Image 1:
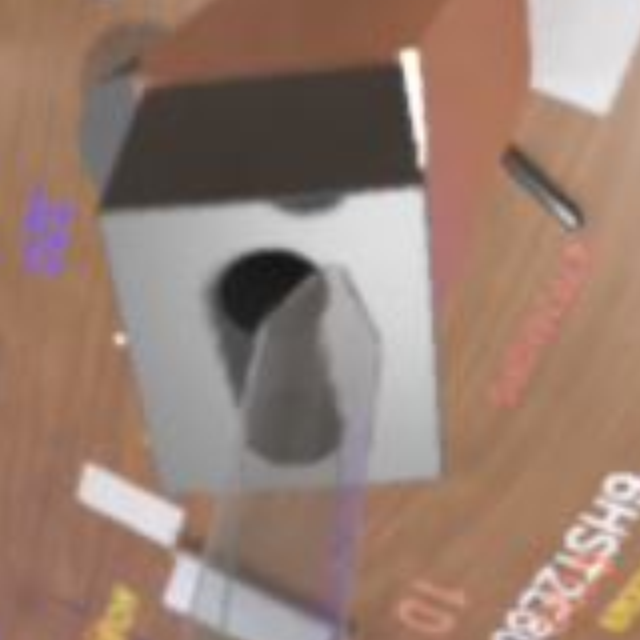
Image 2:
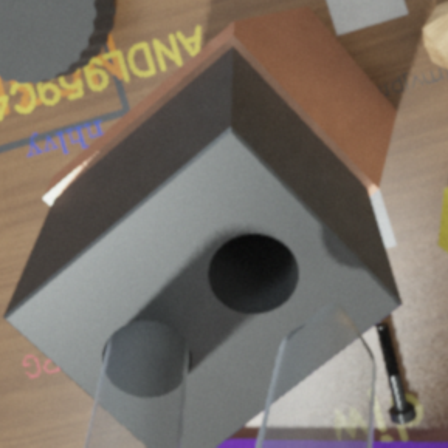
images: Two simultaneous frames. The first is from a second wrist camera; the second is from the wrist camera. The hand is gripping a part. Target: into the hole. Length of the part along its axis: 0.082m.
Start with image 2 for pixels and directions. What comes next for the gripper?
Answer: Swing the part's back end 11° to the right, pivoting on its tip. Move the part 12.7 mm to the left and 2.1 mm nearer to the camera. Then guide it straight in.
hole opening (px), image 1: (273, 294)
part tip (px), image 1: (333, 273)
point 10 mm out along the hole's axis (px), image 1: (270, 335)
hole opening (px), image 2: (253, 274)
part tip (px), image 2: (334, 313)
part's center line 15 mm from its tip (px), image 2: (325, 373)
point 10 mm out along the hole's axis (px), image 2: (254, 308)
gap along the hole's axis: 10.0 mm
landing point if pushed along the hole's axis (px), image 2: (328, 278)
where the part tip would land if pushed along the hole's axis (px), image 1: (333, 233)
